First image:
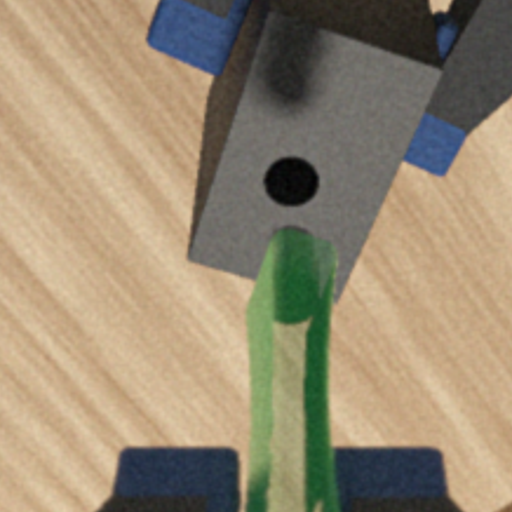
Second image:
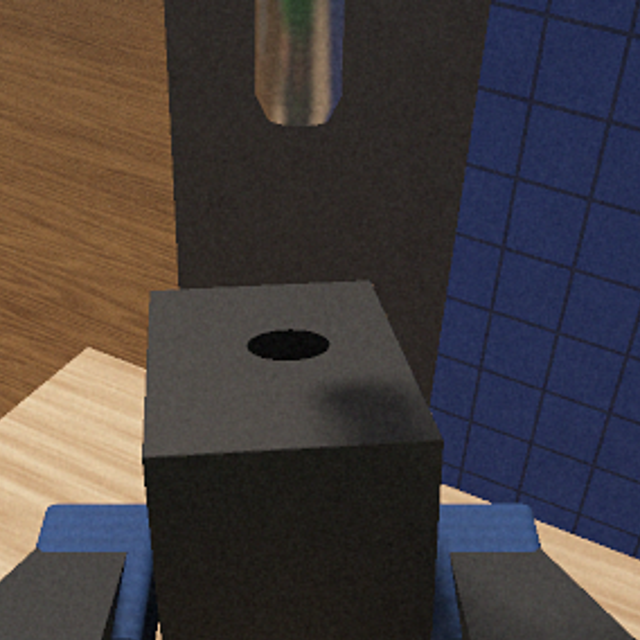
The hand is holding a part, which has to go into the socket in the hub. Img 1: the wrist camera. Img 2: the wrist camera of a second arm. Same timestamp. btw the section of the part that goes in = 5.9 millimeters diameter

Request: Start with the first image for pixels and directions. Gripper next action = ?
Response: Swing the part's back end 4 degrees further from the camera, pivoting on its leading end. Move the part 0.0027 m further from the camera. Then slide it straight in.
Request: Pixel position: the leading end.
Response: [290, 244]
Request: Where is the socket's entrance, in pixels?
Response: [291, 182]
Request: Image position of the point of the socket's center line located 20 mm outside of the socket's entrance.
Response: [290, 276]
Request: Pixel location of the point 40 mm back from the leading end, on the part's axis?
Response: [288, 481]
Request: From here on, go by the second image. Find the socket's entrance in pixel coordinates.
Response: [288, 344]
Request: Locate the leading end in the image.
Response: [298, 117]
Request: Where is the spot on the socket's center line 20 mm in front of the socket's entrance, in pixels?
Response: [282, 79]
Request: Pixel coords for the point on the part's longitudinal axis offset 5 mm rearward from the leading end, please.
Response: [299, 40]
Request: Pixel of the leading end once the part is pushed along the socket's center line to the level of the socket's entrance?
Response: [302, 356]
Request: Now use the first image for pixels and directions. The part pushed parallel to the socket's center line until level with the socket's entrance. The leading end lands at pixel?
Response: [291, 161]
